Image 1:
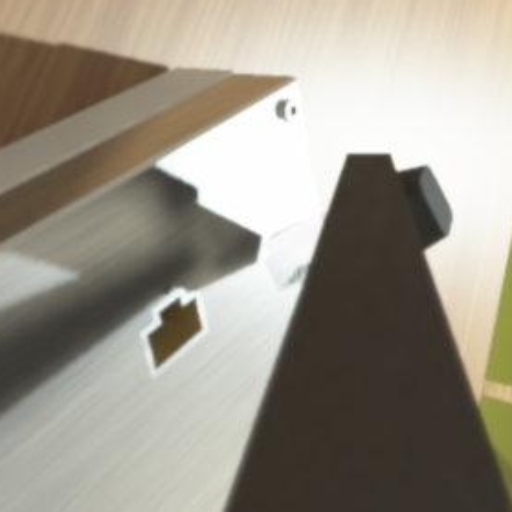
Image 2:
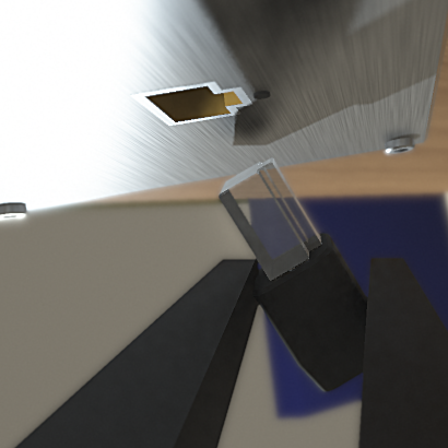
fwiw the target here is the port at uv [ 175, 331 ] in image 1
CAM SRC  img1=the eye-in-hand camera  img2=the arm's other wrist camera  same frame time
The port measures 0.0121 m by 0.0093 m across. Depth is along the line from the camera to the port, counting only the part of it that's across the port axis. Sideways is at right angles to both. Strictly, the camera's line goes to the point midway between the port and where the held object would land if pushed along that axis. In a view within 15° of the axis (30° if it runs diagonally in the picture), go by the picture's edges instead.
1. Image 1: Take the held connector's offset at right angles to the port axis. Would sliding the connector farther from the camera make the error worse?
Yes
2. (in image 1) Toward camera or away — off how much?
18 mm away from the camera.
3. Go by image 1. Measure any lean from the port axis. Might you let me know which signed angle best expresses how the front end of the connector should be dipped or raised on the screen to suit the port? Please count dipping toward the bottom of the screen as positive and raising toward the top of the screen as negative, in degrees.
-29.2°
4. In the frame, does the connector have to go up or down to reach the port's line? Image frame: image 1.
It has to go down in the frame.
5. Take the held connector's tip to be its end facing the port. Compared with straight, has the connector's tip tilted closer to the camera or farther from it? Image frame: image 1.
Closer to the camera.
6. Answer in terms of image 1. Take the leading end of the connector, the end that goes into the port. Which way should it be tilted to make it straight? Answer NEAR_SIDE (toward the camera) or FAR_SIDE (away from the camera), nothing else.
FAR_SIDE
